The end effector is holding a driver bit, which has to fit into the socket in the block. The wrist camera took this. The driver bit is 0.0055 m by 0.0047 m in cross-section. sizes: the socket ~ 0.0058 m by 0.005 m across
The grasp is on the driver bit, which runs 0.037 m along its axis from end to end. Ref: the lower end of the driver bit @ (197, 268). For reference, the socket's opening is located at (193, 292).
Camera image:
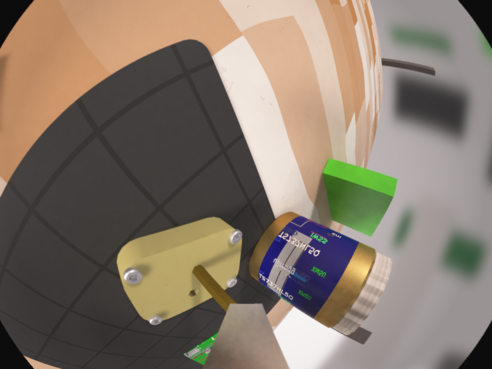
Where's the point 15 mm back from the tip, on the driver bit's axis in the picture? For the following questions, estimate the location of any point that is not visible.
(218, 293)

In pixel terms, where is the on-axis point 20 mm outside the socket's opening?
(220, 323)

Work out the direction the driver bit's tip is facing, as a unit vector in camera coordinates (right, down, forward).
[-0.68, -0.35, 0.64]

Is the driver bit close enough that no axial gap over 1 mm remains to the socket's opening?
yes

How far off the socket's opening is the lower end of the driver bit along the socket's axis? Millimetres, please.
0.3 mm

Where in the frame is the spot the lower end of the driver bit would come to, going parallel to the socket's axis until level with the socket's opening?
(196, 268)

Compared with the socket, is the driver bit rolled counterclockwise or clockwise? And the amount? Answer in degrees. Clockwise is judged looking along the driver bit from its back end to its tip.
Hard to tell from this view: probably between 23° clockwise and 14° counterclockwise. A closer look or another angle would help.

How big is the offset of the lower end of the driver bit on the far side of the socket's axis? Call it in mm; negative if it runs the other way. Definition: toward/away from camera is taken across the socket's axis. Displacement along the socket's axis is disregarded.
-13.8

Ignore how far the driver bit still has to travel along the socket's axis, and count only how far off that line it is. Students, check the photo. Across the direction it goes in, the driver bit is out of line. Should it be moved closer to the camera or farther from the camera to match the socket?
Farther
